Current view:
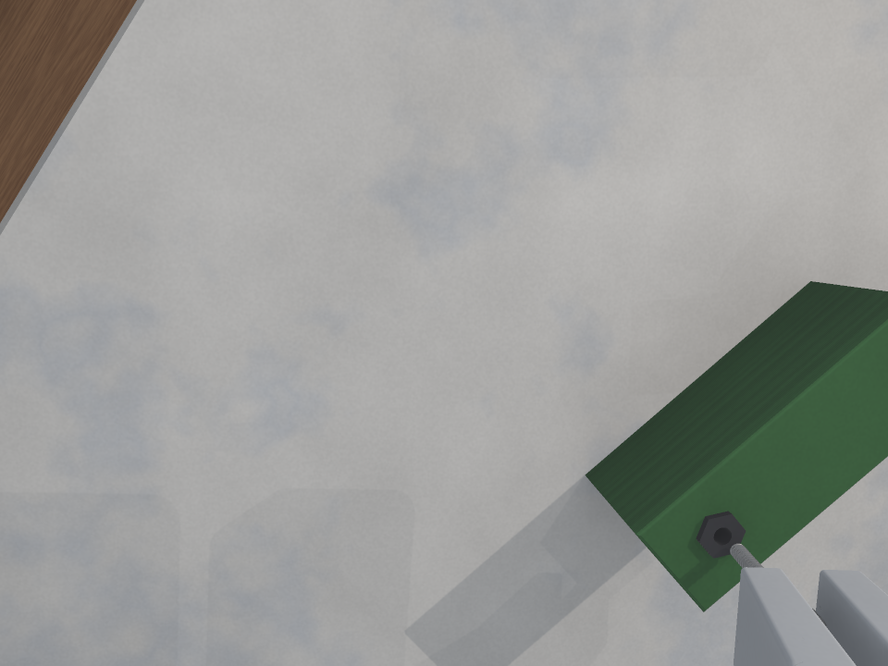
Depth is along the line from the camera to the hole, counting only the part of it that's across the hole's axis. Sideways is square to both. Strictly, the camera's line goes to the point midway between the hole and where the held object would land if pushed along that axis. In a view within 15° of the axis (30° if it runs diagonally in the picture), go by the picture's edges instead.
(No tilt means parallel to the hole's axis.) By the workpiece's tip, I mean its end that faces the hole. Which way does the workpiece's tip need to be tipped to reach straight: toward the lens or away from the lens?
Toward the lens, by 5°.
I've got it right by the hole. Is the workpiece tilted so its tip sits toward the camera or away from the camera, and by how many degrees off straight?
Tip away from the camera, 5°
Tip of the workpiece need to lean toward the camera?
Yes
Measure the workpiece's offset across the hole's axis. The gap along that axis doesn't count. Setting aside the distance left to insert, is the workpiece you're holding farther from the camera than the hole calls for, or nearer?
Farther
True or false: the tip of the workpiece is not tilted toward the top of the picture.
False
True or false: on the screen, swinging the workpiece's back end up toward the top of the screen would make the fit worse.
False
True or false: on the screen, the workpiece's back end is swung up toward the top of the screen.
False
